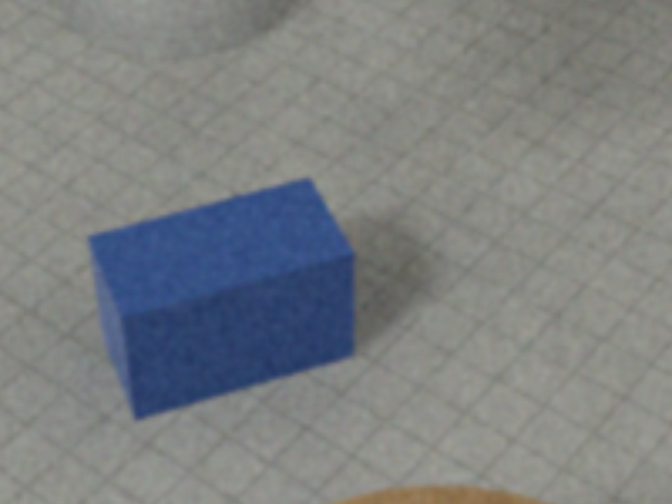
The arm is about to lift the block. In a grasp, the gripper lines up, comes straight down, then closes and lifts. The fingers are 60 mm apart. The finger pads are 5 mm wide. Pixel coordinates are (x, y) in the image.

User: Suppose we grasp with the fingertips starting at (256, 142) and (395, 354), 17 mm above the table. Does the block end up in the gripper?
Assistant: Yes
